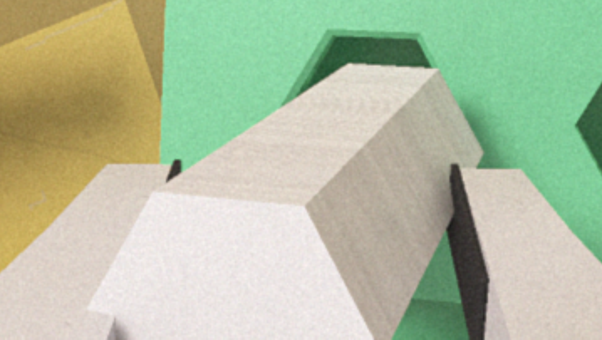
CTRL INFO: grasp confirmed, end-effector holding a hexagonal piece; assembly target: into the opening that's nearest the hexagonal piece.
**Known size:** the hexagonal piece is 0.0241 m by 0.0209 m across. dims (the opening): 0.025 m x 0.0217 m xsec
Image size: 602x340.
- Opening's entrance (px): [370, 113]
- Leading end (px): [391, 145]
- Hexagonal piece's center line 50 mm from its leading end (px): [244, 315]
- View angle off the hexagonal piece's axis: 20°
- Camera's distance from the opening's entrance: 13.6 cm
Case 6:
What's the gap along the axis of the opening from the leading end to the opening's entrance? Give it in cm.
Can't tell exactly from nearly end-on: probably 0.00 to 1.40 cm. A side view would settle it.
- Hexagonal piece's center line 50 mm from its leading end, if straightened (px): [272, 263]
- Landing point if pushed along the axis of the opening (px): [406, 131]
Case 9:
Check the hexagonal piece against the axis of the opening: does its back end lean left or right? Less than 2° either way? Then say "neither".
Left
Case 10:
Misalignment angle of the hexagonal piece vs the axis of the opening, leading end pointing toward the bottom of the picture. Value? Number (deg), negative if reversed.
-5
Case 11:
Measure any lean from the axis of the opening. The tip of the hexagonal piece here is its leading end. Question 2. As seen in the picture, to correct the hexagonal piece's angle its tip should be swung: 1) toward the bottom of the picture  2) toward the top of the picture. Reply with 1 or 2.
1
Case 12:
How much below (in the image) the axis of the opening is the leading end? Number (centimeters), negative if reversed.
0.24
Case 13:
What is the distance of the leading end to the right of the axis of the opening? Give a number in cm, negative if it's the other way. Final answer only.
0.51
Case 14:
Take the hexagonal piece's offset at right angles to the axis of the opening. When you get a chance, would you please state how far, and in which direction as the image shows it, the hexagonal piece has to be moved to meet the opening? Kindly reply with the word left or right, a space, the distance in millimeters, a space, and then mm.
left 5.1 mm
